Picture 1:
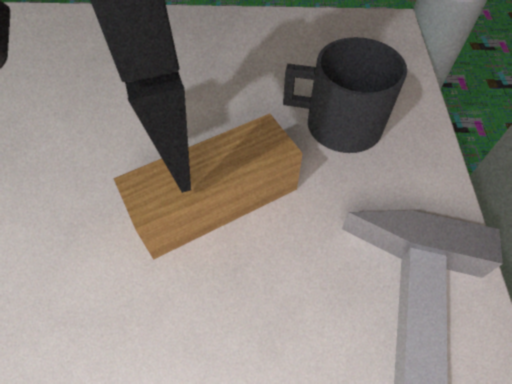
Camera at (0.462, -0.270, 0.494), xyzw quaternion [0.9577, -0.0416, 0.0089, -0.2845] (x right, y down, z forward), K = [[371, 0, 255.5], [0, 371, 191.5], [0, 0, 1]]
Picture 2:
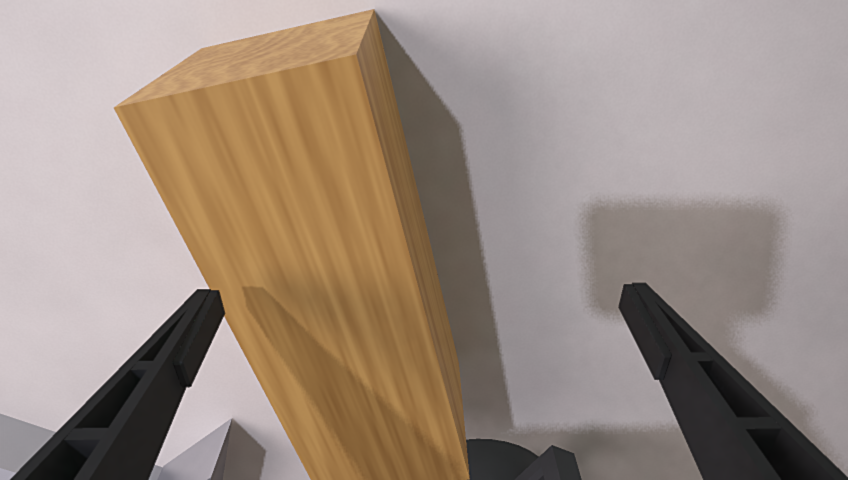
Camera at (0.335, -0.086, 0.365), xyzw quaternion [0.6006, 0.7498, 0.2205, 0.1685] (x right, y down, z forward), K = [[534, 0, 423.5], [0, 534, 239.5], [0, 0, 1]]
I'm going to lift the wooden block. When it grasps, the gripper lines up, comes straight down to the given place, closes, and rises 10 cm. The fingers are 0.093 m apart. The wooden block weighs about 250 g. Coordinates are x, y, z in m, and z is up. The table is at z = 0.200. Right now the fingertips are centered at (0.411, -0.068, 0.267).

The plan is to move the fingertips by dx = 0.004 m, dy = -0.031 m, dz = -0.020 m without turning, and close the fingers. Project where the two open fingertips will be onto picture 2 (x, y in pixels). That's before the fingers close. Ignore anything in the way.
(126, 246) and (481, 240)

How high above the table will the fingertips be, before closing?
0.047 m

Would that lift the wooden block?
Yes.

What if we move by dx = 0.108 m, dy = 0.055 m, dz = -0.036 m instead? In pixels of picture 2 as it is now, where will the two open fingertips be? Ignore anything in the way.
(381, 471) and (608, 467)

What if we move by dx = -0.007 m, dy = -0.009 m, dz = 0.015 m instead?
(157, 312) and (619, 305)

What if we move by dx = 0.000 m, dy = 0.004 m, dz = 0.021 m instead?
(208, 370) and (670, 363)
